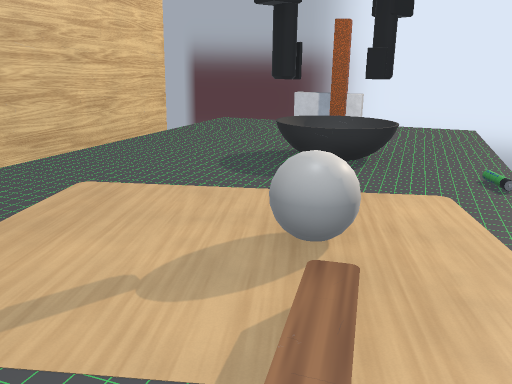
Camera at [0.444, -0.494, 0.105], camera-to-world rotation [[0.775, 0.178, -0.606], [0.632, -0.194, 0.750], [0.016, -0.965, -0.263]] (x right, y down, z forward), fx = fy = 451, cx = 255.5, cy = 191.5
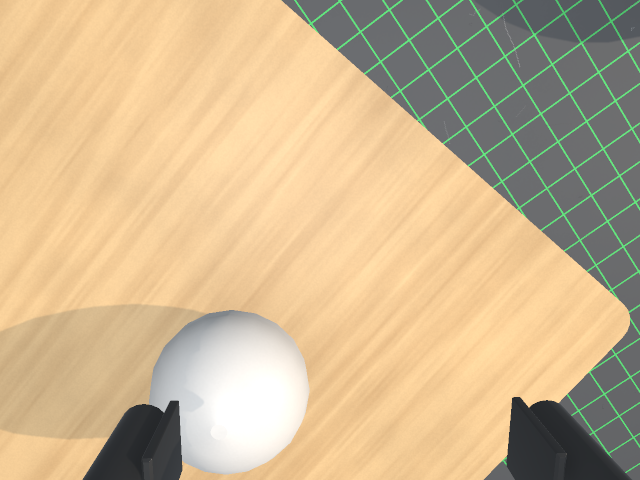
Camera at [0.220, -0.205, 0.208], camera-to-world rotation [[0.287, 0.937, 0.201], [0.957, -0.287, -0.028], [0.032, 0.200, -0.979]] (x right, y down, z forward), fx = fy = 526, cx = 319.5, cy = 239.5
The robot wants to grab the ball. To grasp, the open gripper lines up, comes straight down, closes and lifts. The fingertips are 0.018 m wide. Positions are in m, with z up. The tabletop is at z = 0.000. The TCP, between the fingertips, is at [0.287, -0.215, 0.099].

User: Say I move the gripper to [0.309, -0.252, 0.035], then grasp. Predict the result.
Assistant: It's held firmly, and lifts cleanly.
